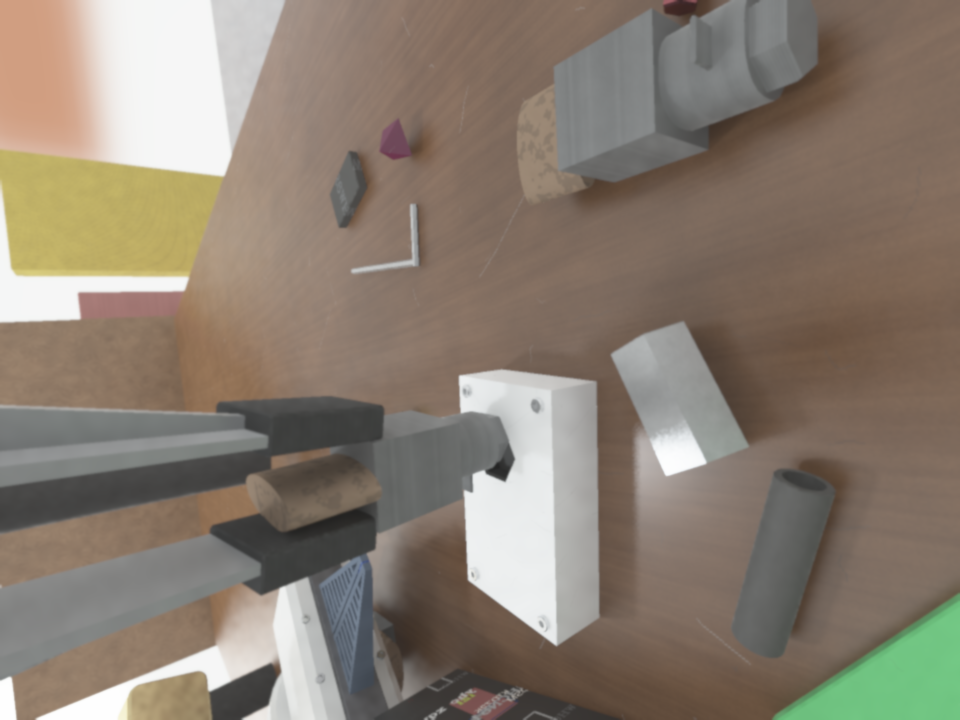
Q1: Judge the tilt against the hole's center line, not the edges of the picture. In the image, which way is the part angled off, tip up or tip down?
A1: Tip up
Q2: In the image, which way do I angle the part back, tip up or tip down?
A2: Tip down
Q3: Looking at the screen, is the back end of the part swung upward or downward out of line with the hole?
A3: downward
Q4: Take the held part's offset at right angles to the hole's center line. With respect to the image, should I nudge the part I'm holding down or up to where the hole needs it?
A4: down
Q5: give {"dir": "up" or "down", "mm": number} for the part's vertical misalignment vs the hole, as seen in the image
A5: {"dir": "up", "mm": 6}
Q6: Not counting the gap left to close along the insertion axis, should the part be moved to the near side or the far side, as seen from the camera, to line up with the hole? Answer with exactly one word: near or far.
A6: far
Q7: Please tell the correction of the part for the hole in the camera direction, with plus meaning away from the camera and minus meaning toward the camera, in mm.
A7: +2 mm
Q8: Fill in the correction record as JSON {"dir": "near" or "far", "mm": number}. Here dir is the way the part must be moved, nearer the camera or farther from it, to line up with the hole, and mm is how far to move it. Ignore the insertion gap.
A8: {"dir": "far", "mm": 2}
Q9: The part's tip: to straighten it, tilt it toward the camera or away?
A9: Toward, by 4.2°.
